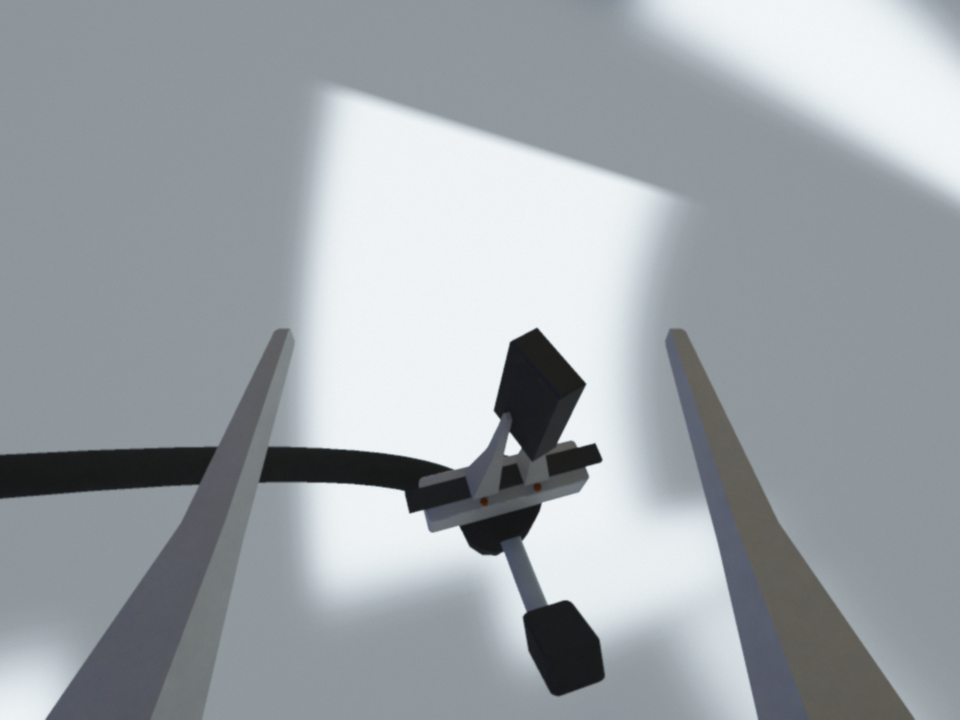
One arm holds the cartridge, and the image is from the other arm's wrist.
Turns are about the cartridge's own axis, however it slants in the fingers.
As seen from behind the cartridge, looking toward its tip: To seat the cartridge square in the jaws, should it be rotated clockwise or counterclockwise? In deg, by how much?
18° counterclockwise

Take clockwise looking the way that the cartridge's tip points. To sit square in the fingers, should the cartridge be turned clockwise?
no

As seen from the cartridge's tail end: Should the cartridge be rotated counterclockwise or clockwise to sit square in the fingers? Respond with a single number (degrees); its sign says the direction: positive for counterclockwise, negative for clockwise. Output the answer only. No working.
+18

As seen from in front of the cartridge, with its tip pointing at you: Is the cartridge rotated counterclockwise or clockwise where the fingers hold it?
counterclockwise
